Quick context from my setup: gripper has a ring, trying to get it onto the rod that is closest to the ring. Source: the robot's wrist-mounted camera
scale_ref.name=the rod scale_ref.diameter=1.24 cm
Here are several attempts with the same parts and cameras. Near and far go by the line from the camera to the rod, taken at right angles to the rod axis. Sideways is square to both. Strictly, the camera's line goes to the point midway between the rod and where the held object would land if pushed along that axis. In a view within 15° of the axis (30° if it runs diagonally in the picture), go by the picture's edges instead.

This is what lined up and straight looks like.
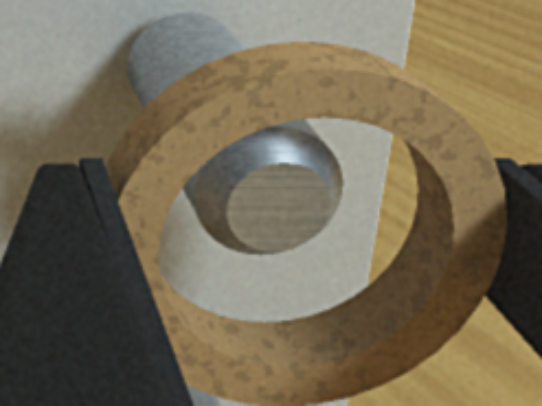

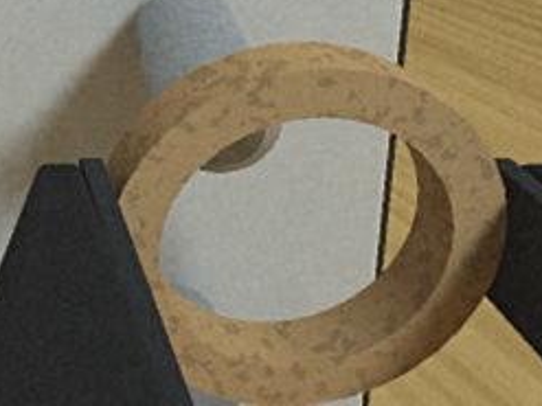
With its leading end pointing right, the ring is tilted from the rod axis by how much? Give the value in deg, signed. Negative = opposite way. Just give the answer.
-7.8

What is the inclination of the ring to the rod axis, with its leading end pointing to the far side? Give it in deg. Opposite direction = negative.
-7.2
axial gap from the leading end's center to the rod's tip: 14.4 mm

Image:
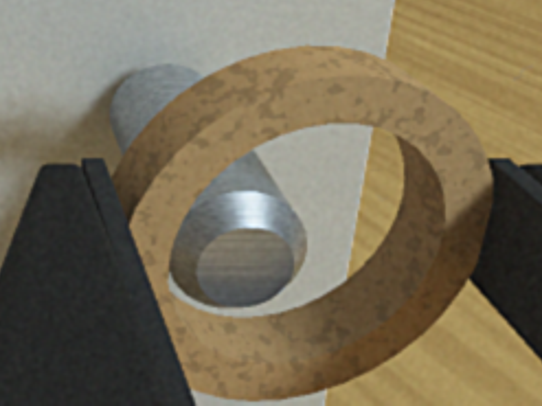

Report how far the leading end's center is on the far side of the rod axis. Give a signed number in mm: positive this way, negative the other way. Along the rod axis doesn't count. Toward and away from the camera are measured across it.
-6.2

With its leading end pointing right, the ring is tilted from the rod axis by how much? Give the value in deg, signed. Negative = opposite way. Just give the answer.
-5.2

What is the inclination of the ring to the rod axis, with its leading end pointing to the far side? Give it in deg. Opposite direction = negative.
-5.3
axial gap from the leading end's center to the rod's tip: 2.2 mm
